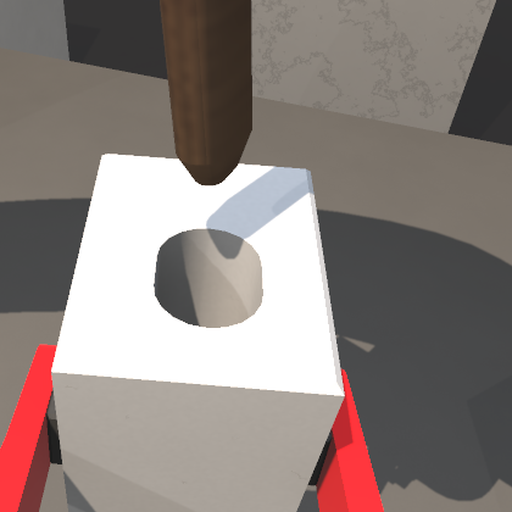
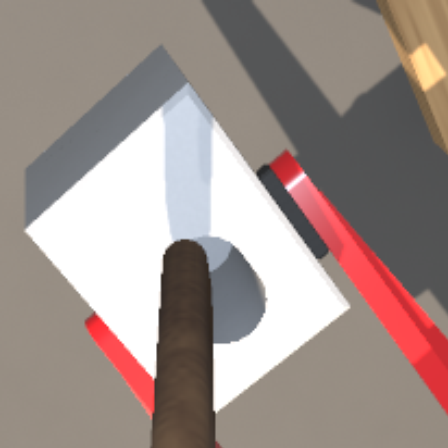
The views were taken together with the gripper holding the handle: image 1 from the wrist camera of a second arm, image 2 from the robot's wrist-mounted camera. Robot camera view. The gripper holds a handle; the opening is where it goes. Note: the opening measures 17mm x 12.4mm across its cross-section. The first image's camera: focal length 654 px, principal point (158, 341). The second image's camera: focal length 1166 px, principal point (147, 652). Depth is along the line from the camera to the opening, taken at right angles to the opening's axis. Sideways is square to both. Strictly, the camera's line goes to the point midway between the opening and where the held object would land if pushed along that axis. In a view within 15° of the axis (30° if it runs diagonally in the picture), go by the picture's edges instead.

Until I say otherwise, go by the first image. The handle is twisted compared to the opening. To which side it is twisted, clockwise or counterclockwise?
Clockwise
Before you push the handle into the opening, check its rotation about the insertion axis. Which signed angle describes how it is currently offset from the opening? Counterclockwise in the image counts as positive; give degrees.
-29.2°
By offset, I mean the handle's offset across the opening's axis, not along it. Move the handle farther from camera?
No
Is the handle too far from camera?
Yes
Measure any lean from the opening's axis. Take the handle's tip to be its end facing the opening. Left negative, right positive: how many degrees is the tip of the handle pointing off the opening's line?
8.9°
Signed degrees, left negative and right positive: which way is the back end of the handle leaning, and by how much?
-8.9°
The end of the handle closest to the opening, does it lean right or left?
It leans right.
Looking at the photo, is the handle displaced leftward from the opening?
Yes
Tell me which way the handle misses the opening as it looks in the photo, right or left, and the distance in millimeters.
Left, 1 millimeter
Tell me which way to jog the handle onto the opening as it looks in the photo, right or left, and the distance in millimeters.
Right, 1 millimeter
